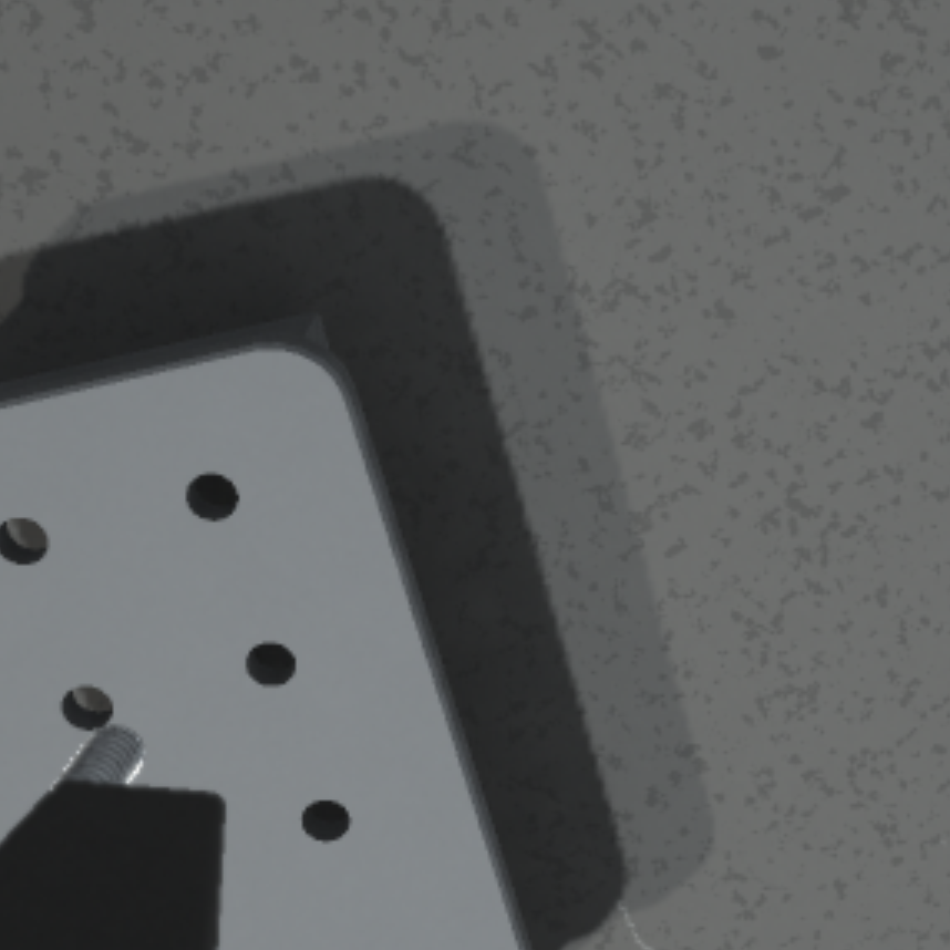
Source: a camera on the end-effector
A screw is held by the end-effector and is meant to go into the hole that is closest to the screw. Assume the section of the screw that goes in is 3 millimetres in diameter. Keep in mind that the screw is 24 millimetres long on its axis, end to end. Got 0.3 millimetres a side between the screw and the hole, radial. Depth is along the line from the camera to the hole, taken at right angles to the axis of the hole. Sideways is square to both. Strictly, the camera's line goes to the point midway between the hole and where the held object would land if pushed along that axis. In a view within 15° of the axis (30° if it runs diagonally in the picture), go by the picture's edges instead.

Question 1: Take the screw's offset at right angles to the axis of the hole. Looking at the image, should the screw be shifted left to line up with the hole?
Yes
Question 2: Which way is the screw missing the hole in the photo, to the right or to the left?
It's missing it to the right.
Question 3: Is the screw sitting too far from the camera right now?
No
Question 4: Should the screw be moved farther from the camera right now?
Yes
